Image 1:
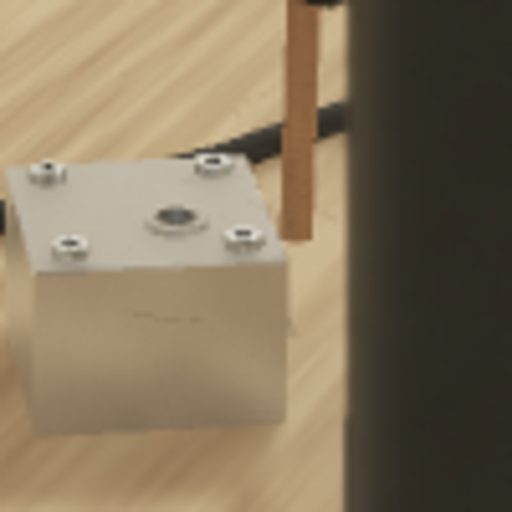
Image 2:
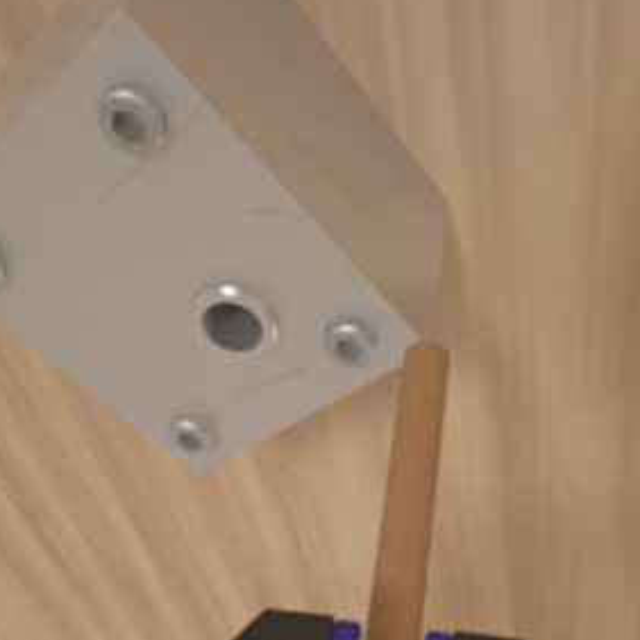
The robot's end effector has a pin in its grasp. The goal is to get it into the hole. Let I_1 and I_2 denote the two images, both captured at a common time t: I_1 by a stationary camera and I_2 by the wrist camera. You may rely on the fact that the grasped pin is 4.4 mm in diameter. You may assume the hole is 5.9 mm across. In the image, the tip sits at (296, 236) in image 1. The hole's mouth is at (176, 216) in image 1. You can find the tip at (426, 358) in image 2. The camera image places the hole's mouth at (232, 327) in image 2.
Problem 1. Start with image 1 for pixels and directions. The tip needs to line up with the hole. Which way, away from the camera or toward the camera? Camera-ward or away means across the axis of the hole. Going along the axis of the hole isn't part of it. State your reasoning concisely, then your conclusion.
Image 1: tip at (296, 236), hole at (176, 216)
Image 2: tip at (426, 358), hole at (232, 327)
Let g be the gap along the axis, d the offset away from image 1's camera, and s the offset to the right in image 1
s ≈ 16.1 mm
In image 1 it looks -2.5 mm out along the axis: 0.92 g + 0.39 d - 0.01 s = -2.5
In image 2 it looks -3.2 mm out along the axis: 0.68 g - 0.48 d - 0.55 s = -3.2
Solving: g = 1.5 mm, d = -9.6 mm
So: Away
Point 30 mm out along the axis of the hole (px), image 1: (179, 4)
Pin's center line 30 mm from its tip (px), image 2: (394, 624)
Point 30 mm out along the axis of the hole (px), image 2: (161, 584)
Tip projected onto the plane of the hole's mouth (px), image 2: (428, 347)
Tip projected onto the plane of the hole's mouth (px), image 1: (295, 246)
